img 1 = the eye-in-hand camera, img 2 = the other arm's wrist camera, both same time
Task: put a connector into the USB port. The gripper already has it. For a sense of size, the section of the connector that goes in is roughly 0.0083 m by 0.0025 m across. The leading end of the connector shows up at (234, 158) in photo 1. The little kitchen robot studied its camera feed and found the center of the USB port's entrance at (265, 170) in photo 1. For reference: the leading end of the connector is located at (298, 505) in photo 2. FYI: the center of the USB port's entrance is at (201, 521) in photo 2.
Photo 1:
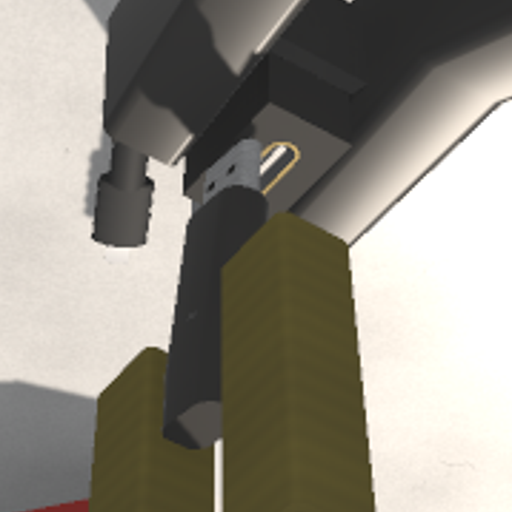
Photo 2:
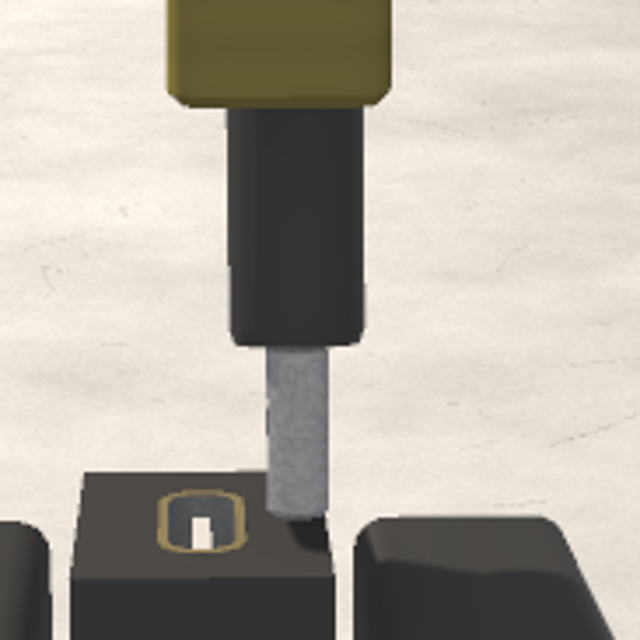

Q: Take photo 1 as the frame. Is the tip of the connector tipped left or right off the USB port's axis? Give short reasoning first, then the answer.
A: Tip at (234, 158)
30 mm back along its center line: (203, 416)
If it were straight, that would be at (227, 396)
The difference has a component of 23.9 px left
At about 11.36 px/mm, that's 23.9 / 11.36 = 2.1 mm
Its back end leans asin(2.1 / 30) = 4° that way, so its tip points right
So: right

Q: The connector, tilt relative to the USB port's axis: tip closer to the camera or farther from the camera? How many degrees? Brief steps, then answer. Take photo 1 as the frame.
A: If it were straight, the connector would be seen about 44° from end-on
It's seen about 50° from end-on
Its back end leans 50 - 44 = 6° farther from the camera, so its tip points closer to the camera
So: closer, 6 deg

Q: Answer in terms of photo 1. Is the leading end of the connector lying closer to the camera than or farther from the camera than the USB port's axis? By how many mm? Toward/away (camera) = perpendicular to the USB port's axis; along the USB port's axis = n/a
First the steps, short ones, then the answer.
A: Photo 1: tip at (234, 158), USB port at (265, 170)
Photo 2: tip at (298, 505), USB port at (201, 521)
Let g be the gap along the axis, d the offset away from photo 1's camera, and s the offset to the right in photo 1
s ≈ -3.3 mm
In photo 1 it looks -1.2 mm out along the axis: 0.7 g + 0.72 d + 0.01 s = -1.2
In photo 2 it looks 0.6 mm out along the axis: 0.96 g + 0.23 d - 0.15 s = 0.6
Solving: g = 0.6 mm, d = -2.3 mm
So: closer, 2.3 mm
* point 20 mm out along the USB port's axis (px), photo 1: (265, 319)
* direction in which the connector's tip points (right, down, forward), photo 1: [0.10, -0.68, 0.72]
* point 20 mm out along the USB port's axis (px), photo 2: (196, 42)
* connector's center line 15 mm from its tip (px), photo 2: (294, 144)
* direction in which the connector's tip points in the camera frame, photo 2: [0.01, 0.99, 0.11]
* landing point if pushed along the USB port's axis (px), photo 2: (298, 520)
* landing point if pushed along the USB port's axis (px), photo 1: (234, 154)

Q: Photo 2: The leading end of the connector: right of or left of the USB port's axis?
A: right

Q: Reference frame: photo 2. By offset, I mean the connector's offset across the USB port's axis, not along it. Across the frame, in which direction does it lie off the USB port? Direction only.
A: right
